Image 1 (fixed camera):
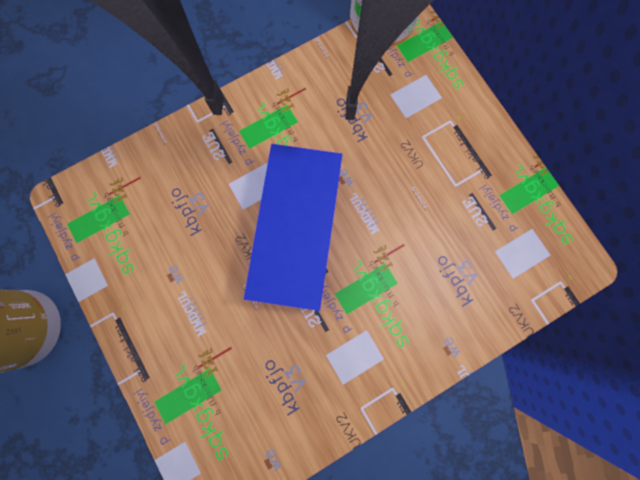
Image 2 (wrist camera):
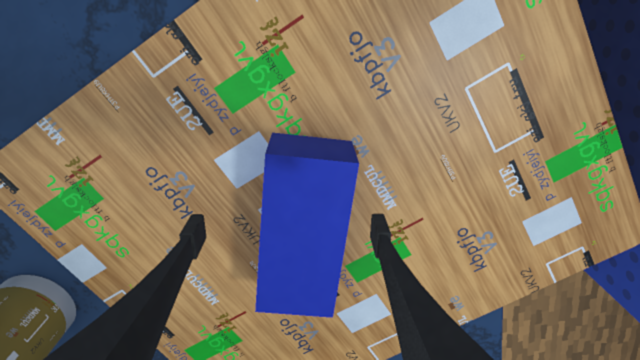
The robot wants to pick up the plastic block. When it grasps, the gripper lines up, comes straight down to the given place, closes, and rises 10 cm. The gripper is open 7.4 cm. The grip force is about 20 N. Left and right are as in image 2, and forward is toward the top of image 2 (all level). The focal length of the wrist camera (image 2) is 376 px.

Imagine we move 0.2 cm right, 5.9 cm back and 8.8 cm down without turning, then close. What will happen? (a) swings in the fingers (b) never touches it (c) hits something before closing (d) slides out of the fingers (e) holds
e

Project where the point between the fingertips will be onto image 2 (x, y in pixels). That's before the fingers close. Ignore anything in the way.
(300, 234)

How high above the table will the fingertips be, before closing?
2.9 cm

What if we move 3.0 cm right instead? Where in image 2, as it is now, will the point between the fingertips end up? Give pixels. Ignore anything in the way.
(355, 225)

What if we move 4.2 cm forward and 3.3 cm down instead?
(289, 116)

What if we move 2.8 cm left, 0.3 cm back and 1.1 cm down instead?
(230, 219)

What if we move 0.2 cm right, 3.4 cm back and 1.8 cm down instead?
(295, 263)
